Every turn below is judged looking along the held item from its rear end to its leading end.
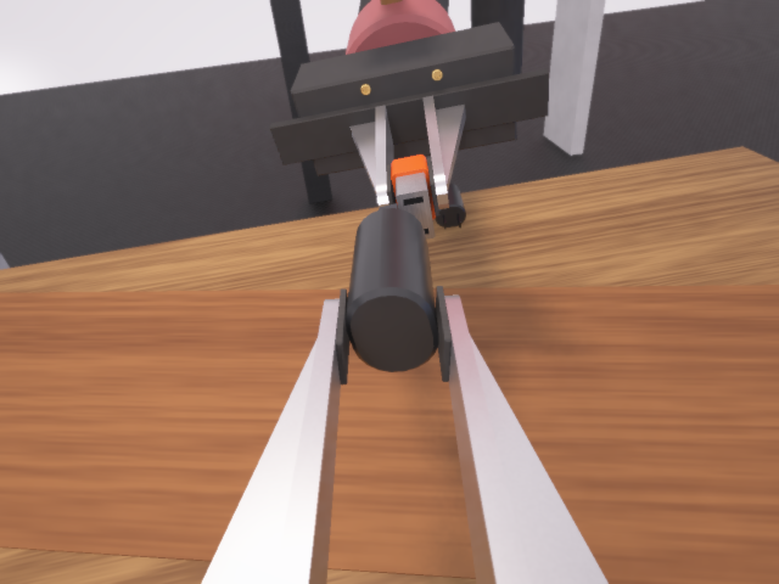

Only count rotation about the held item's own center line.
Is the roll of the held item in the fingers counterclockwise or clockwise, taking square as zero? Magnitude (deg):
counterclockwise, 12.1°
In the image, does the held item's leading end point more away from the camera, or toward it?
away
